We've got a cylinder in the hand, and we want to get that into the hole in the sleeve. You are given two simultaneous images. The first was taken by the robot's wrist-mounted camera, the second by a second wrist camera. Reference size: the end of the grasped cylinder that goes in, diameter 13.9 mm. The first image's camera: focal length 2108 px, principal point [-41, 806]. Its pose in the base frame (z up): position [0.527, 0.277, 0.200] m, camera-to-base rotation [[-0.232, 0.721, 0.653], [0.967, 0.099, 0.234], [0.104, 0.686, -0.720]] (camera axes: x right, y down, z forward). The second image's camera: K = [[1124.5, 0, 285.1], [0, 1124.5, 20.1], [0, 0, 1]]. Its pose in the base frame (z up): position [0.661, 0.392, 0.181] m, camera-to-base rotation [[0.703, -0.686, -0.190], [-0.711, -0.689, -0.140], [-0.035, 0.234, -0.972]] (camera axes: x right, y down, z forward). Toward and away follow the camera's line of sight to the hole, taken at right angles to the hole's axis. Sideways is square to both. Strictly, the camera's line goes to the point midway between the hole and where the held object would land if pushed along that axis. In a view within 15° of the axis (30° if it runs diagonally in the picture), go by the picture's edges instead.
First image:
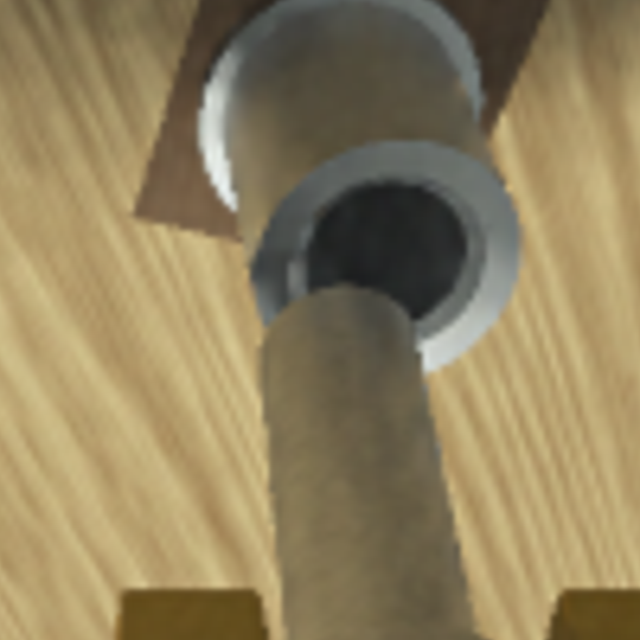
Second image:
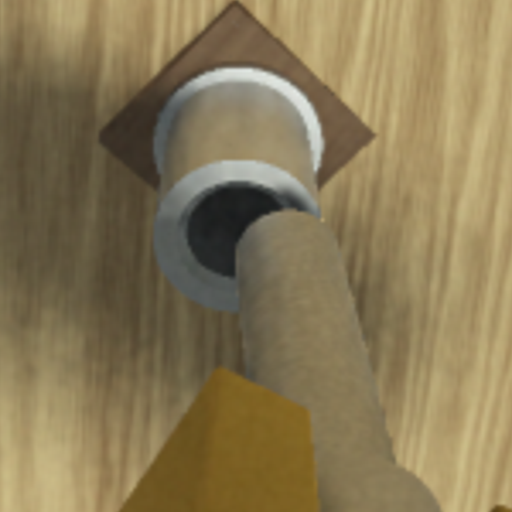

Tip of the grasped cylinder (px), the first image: [338, 357]
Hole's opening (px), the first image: [386, 267]
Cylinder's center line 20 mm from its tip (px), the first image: [357, 486]
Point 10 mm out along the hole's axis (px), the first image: [404, 323]
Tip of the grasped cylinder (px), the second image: [287, 257]
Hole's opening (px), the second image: [238, 237]
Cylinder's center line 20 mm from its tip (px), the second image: [303, 346]
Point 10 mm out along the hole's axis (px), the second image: [238, 274]
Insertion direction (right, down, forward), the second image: [-0.04, -0.31, 0.95]
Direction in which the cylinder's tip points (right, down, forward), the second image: [-0.09, -0.32, 0.94]
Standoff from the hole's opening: 7.9 mm
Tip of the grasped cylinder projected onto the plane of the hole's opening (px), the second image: [284, 228]
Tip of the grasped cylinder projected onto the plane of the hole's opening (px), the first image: [326, 312]
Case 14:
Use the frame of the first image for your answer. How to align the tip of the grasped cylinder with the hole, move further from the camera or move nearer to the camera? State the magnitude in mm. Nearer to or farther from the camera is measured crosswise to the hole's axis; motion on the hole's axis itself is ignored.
2.4 mm nearer
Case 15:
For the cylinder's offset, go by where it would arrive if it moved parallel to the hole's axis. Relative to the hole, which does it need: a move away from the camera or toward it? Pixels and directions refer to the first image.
toward
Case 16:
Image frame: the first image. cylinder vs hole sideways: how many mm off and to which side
6.1 mm, left
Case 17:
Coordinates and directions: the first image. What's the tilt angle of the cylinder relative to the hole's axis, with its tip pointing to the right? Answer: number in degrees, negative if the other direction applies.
3
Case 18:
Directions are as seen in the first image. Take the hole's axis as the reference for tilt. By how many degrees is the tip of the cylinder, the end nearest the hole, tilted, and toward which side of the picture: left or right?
3° to the right
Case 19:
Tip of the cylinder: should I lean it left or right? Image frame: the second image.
Right.
